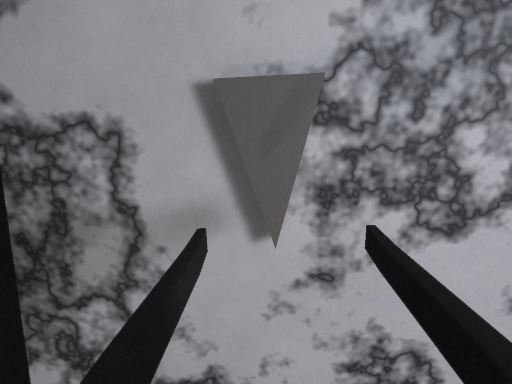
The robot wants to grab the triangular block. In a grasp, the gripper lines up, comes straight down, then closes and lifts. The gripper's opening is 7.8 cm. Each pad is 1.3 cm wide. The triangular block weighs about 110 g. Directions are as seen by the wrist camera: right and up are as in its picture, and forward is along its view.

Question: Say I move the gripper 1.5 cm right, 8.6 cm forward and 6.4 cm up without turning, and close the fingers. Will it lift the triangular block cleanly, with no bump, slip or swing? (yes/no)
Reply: no

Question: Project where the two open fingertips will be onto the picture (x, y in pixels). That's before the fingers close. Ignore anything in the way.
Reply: (243, 137) and (348, 134)
